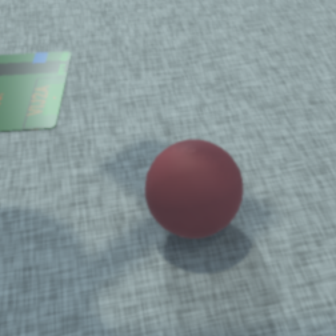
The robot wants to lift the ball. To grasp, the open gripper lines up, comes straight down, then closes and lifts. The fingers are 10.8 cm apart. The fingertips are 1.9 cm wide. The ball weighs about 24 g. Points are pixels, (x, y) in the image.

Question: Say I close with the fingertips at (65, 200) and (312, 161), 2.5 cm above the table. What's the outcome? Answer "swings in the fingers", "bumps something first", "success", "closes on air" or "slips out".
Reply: success
